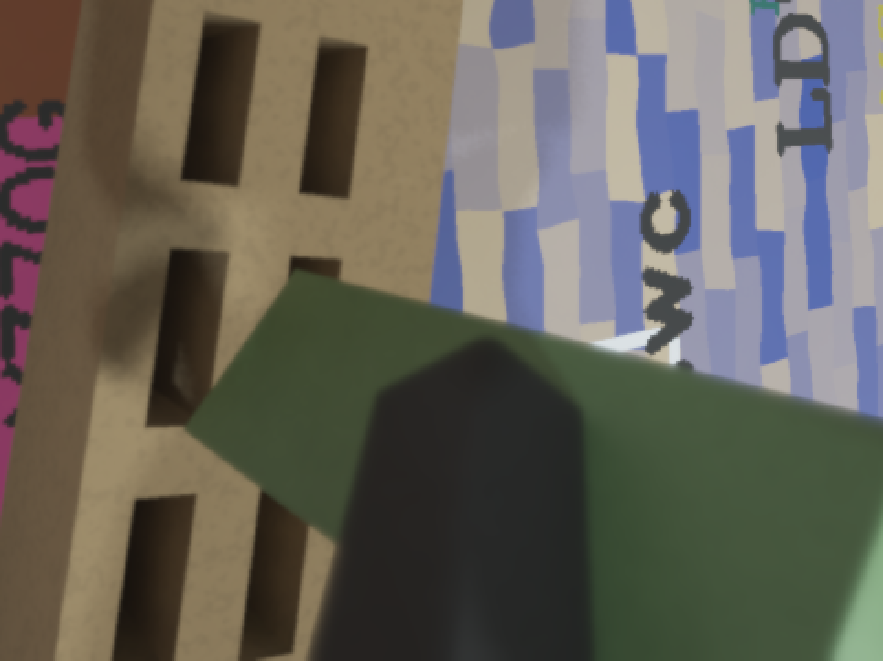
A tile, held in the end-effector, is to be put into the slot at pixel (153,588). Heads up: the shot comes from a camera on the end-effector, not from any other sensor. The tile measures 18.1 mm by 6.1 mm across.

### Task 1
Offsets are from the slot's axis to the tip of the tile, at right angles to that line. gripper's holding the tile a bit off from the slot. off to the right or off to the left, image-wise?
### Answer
to the right

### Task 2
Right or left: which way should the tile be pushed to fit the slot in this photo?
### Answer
It should be pushed to the left.

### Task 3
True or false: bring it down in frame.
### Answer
True

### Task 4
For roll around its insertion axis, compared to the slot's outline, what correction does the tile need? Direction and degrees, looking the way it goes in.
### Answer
Counterclockwise 31°

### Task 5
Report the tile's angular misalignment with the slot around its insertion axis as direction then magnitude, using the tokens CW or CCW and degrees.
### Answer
CW 31
